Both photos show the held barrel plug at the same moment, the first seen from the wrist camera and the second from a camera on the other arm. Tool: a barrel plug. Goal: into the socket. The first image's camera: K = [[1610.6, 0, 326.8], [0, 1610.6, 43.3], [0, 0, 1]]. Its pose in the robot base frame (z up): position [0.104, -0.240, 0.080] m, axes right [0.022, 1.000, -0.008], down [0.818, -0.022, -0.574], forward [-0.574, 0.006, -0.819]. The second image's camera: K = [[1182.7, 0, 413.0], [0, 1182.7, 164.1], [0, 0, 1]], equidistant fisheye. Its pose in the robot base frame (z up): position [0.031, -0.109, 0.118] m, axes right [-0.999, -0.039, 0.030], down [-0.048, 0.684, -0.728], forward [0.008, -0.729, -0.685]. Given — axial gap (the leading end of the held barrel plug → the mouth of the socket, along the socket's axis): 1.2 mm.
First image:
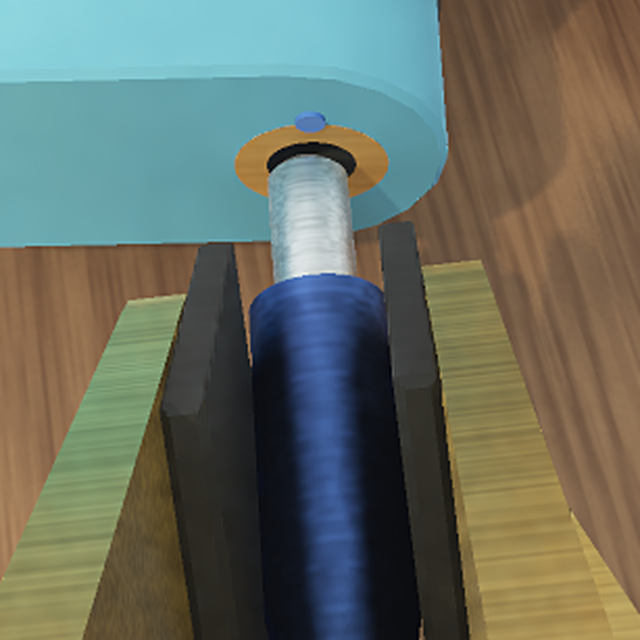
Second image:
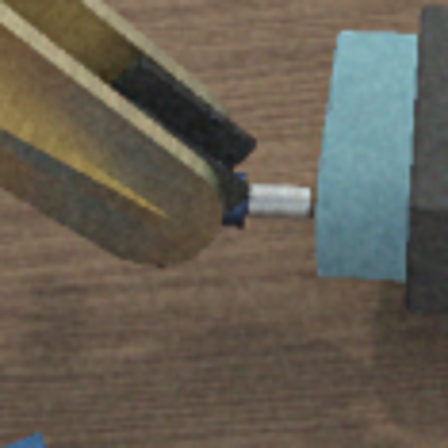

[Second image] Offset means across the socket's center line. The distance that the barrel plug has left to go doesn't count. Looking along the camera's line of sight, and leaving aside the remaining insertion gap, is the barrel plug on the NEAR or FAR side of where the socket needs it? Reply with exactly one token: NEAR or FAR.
NEAR
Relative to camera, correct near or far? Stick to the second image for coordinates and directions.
Far
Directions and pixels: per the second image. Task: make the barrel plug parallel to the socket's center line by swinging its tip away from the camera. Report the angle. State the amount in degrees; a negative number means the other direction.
-5
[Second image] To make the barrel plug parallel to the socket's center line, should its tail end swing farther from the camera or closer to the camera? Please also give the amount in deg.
farther, 5°
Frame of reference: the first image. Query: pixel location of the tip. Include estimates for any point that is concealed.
(306, 170)
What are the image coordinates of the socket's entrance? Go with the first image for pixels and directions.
(311, 164)
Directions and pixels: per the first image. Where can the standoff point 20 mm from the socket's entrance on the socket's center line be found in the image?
(316, 439)
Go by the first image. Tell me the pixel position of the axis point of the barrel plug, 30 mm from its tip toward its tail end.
(342, 601)
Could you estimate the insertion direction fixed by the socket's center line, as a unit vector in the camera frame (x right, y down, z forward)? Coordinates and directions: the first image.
[-0.02, -0.82, 0.57]
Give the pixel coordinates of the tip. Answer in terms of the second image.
(314, 205)
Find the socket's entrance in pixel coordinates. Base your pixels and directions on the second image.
(321, 212)
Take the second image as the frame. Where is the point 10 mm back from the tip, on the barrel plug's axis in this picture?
(251, 201)
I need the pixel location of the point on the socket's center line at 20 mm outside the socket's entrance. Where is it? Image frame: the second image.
(198, 205)
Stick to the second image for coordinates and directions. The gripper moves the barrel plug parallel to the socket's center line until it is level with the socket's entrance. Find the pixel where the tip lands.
(321, 205)
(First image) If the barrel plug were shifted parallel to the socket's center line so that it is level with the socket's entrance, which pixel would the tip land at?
(306, 155)
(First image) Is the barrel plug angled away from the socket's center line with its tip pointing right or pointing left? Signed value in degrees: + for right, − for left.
-3
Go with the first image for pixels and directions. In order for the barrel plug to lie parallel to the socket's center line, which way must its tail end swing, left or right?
left
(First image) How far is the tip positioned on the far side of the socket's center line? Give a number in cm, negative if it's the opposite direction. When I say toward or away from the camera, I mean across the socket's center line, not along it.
-0.1
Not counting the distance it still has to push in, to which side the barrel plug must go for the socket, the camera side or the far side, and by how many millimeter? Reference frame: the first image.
To the far side, 1 mm.
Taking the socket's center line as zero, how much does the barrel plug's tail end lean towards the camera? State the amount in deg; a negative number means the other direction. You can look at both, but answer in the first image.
4
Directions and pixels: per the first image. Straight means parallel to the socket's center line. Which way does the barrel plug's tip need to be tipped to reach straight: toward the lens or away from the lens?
Toward the lens, by 4°.
